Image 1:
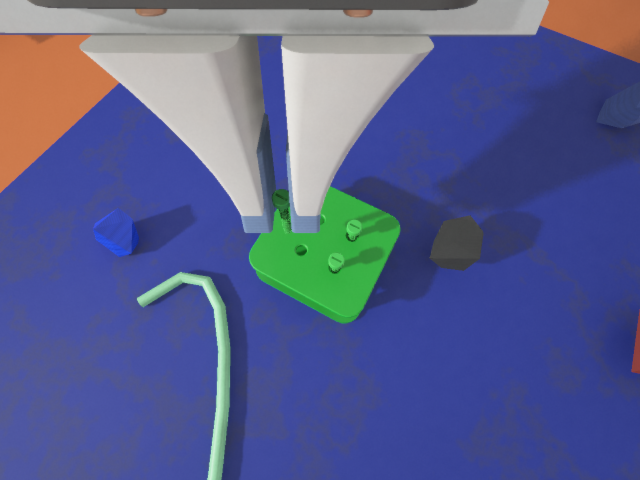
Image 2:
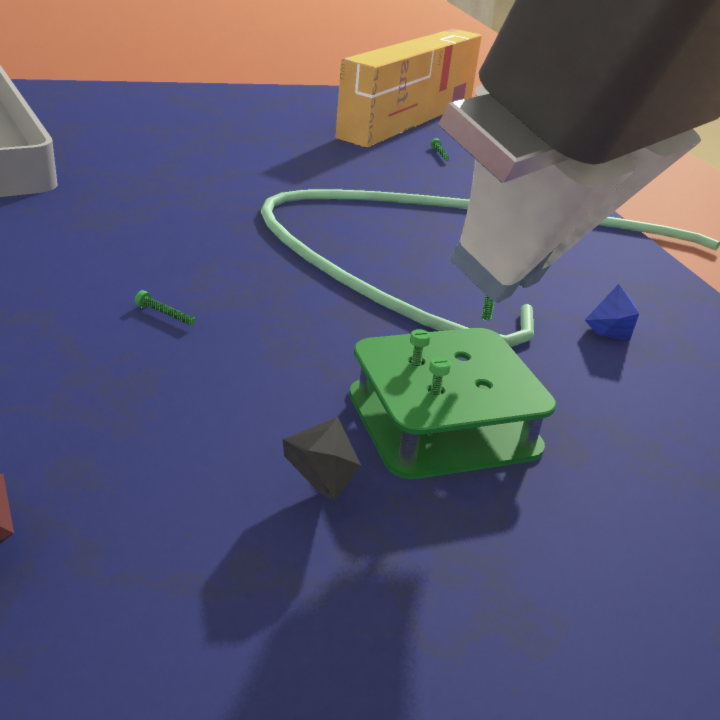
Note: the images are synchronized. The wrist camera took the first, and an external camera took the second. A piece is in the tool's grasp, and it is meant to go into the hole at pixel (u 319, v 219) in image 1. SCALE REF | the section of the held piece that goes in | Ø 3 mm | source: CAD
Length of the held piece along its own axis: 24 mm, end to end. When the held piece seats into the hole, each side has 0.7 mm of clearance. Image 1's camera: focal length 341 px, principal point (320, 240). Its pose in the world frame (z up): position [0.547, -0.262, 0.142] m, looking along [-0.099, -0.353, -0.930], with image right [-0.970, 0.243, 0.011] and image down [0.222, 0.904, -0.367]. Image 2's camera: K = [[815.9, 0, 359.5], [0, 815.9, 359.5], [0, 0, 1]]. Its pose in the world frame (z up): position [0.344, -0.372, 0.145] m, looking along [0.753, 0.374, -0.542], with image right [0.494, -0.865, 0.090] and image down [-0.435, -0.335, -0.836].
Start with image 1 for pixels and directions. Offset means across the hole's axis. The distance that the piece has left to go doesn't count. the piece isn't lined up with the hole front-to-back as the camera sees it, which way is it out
forward, toward the camera

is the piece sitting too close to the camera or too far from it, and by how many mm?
too close to the camera, 9.2 mm

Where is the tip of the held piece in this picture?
(287, 230)

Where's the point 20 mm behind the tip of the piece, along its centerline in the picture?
(282, 204)

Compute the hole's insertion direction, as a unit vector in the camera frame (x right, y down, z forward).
[-0.01, 0.37, 0.93]

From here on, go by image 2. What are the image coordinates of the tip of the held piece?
(486, 318)

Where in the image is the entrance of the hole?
(483, 384)

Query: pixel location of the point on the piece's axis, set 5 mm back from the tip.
(489, 303)

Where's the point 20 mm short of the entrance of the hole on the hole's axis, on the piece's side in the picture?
(496, 323)

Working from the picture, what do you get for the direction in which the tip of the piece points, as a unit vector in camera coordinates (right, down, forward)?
[-0.09, 0.84, 0.54]

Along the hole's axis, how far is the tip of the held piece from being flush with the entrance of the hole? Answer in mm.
12.8 mm

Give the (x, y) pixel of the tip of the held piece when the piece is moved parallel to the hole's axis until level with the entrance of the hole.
(478, 355)

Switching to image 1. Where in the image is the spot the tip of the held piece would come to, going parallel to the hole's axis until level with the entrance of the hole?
(290, 243)

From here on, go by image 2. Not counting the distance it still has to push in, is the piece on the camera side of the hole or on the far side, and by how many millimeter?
On the far side, 15.0 mm.

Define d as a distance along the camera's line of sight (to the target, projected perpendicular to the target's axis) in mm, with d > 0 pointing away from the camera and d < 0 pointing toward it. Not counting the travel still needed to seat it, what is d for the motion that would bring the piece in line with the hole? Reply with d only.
-15.0
